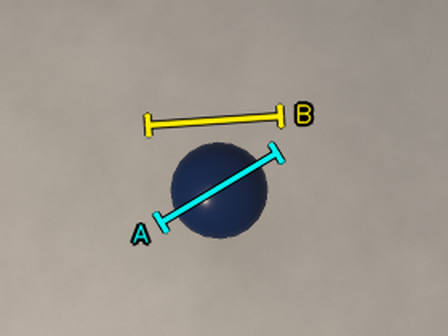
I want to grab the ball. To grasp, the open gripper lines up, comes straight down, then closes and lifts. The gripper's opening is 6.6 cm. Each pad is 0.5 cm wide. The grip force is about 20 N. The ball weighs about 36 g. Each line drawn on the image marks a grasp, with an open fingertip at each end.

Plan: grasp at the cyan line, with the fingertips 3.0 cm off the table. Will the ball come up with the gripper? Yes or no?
Yes
